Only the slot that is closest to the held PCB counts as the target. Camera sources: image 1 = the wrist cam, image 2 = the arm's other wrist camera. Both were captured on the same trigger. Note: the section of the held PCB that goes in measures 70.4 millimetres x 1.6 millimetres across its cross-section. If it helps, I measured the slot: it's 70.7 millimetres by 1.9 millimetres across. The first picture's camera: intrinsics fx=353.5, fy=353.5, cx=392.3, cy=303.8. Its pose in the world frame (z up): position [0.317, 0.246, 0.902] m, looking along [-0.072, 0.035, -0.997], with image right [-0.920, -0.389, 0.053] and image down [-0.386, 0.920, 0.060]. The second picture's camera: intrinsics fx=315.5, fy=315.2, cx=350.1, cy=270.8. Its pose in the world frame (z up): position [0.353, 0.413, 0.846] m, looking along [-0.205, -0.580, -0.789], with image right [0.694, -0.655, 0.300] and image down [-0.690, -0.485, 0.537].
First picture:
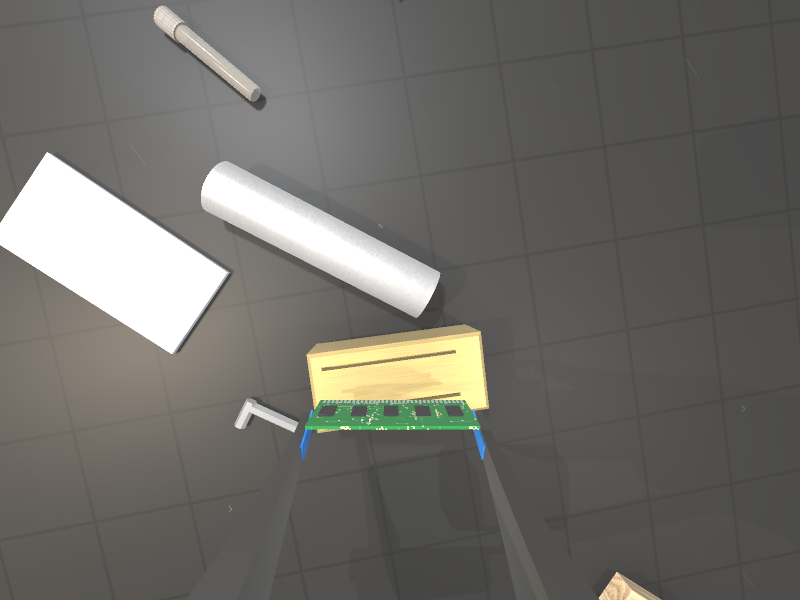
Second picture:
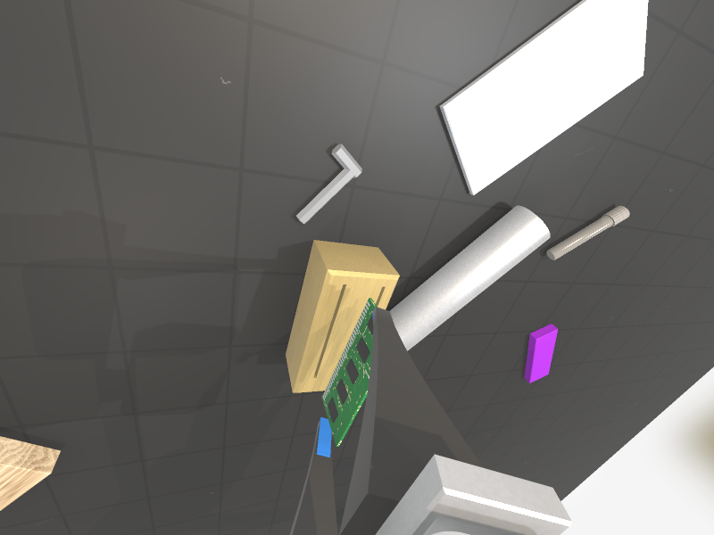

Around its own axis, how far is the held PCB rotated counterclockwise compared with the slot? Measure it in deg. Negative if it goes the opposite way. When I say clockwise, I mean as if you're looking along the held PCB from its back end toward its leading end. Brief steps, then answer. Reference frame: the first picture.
Across its leading end, its midline runs from (323, 401) to (462, 401)
Matched to the slot, that would run from (324, 409) to (461, 393)
So it's rolled about 7° clockwise
Answer: -7
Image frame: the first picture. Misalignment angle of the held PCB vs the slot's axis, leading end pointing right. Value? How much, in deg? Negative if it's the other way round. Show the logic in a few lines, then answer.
Leading end at (392, 401)
30 mm back along its center line: (392, 427)
If it were straight, that would be at (396, 426)
The difference has a component of 4.0 px left
At about 2.49 px/mm, that's 4.0 / 2.49 = 1.6 mm
Its back end leans asin(1.6 / 30) = 3° that way, so its leading end points right
Answer: +3
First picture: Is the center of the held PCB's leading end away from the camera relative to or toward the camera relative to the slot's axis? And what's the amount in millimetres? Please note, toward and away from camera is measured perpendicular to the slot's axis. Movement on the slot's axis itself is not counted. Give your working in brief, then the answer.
The first picture: leading end at (392, 401), slot at (394, 403)
The second picture: leading end at (344, 351), slot at (328, 335)
Let g be the gap along the axis, d the offset away from the first picture's camera, and s the offset to the right in the first picture
s ≈ -0.8 mm
In the first picture it looks -0.9 mm out along the axis: 0.33 g + 0.94 d + 0.01 s = -0.9
In the second picture it looks 10.9 mm out along the axis: 0.73 g - 0.3 d + 0.62 s = 10.9
Solving: g = 13.3 mm, d = -5.6 mm
Answer: 5.6 mm toward
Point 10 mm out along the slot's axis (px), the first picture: (395, 410)
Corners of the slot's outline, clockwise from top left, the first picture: (329, 410), (458, 392), (458, 396), (329, 414)
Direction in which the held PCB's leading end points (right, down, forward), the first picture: [0.00, -0.07, 1.00]
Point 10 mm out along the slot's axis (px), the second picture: (332, 348)
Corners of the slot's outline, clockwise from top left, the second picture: (342, 286), (346, 286), (316, 376), (313, 376)
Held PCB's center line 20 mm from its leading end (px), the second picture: (356, 379)
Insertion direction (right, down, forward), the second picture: [-0.30, -0.54, 0.79]
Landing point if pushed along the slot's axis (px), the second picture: (338, 334)
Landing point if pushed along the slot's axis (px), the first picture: (391, 393)
